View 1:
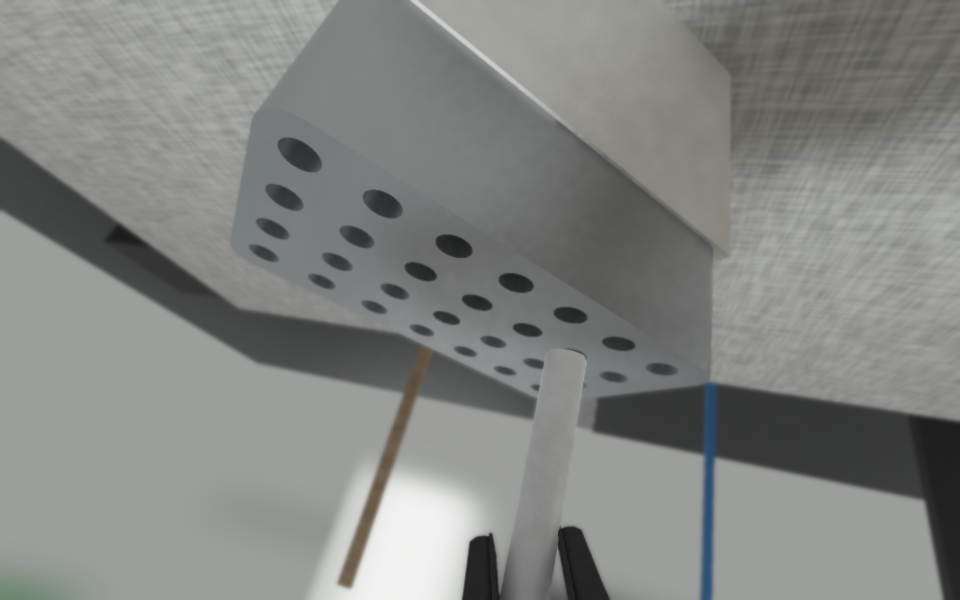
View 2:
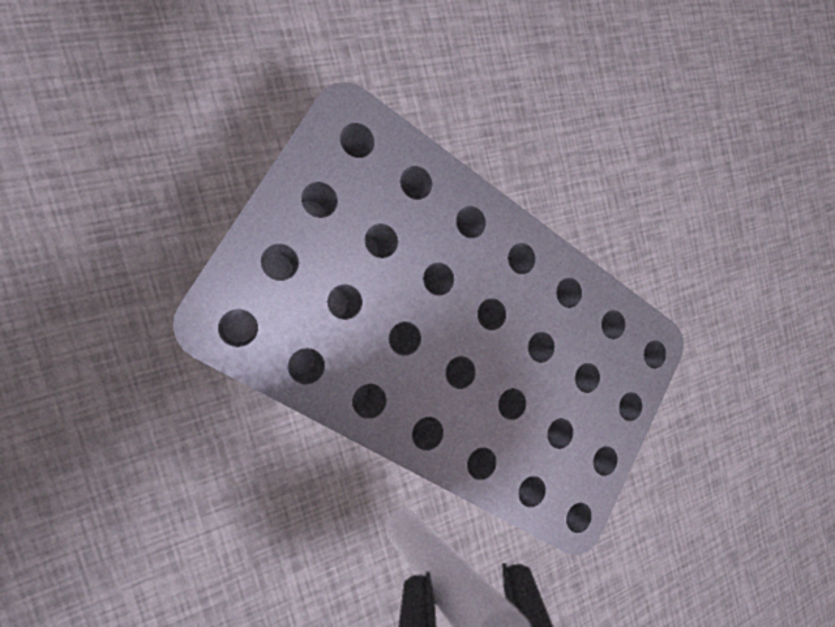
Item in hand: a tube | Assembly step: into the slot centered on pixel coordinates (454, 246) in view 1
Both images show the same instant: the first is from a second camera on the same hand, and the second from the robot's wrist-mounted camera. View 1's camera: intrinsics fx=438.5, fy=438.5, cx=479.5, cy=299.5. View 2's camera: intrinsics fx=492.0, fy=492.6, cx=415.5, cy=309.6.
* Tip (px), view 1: x=566, y=354
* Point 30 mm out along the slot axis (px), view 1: x=420, y=342
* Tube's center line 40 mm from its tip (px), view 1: x=534, y=540
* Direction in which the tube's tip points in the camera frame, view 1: [0.24, -0.90, 0.36]
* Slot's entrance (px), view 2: x=481, y=463
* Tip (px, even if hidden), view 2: x=402, y=526
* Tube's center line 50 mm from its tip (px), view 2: x=482, y=617
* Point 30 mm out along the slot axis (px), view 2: x=529, y=494
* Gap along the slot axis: 25.7 mm
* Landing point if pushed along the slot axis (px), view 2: x=379, y=492
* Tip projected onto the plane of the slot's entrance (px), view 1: x=583, y=266
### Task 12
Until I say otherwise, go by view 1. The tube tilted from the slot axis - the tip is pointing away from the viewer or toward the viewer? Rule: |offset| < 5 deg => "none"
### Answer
Toward
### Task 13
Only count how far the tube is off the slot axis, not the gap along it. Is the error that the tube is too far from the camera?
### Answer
No
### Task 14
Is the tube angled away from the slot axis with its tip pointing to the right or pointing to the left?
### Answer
Left
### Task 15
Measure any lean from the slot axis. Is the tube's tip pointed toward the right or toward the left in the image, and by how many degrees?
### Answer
Toward the left, 2°
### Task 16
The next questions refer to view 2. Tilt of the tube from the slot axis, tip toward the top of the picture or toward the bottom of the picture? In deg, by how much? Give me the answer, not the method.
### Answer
Down, 6 deg
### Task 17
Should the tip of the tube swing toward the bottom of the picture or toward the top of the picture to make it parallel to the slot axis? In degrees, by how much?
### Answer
Up, 6 deg
